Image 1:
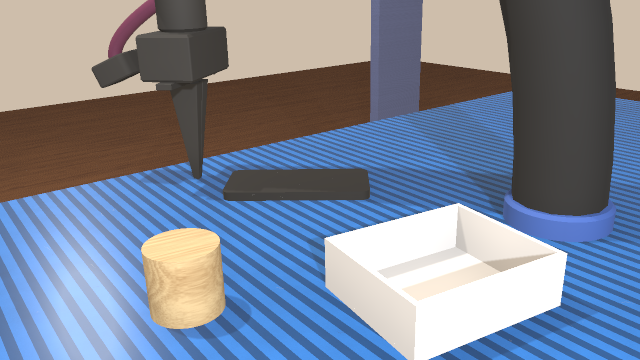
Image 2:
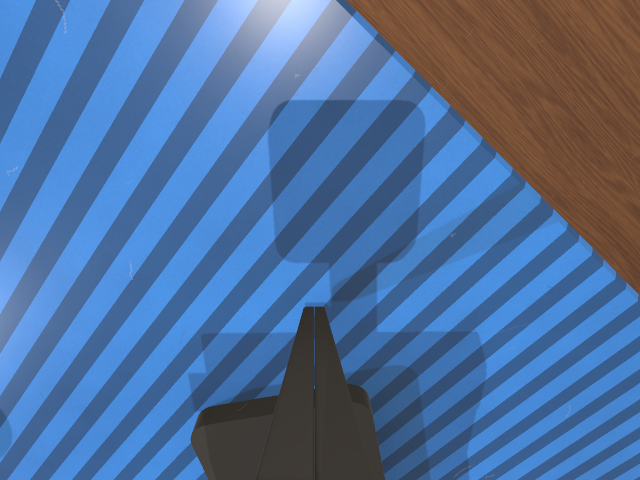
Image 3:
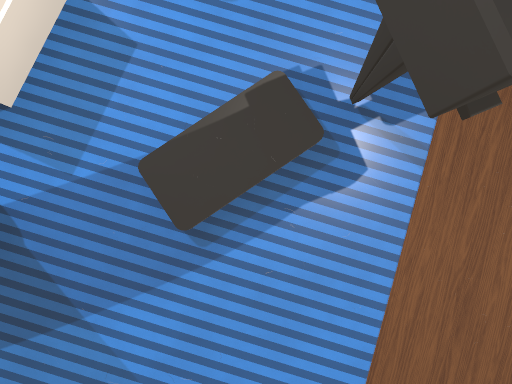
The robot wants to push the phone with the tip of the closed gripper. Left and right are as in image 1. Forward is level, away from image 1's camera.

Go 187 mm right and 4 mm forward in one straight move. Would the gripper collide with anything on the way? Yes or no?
Yes
